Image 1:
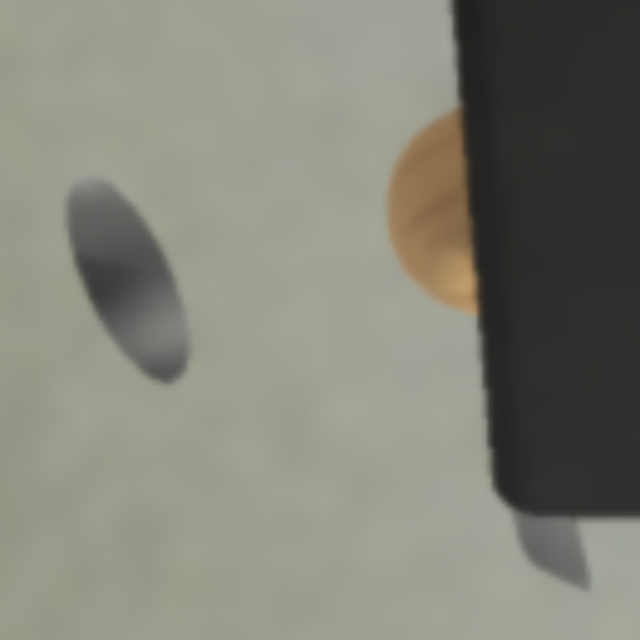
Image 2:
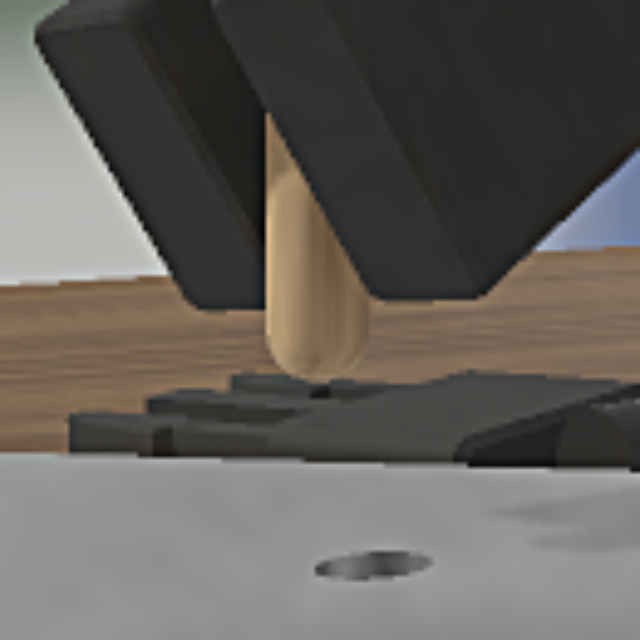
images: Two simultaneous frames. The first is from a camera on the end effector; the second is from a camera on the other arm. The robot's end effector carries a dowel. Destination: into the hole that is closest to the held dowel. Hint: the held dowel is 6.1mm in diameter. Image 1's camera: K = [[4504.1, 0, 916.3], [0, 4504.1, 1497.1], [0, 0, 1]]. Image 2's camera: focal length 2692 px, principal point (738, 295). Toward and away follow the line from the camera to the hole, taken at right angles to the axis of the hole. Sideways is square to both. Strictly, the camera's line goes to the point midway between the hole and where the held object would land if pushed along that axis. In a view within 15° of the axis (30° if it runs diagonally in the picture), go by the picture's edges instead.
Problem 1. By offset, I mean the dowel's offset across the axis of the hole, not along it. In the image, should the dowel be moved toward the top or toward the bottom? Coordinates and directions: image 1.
Top

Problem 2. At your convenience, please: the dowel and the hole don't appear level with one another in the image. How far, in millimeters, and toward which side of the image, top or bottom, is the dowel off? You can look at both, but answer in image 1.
Toward the bottom, 2.6 mm

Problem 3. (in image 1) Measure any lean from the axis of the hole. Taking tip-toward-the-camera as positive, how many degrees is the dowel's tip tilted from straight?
-3.9 degrees

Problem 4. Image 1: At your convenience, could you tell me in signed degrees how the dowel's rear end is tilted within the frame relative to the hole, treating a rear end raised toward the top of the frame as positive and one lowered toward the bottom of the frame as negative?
+3.3°

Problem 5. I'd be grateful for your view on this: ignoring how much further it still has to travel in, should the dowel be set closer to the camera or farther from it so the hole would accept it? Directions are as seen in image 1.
farther
